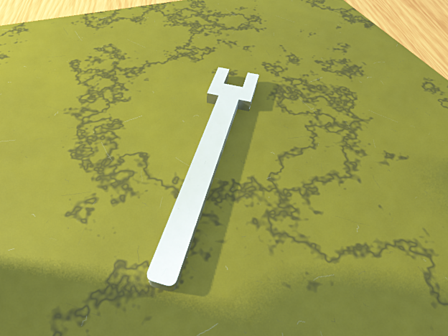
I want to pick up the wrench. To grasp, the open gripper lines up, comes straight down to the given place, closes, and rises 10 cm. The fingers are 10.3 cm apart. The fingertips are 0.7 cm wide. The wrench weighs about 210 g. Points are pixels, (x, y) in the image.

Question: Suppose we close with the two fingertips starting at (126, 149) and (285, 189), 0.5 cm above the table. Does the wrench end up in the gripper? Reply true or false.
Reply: true
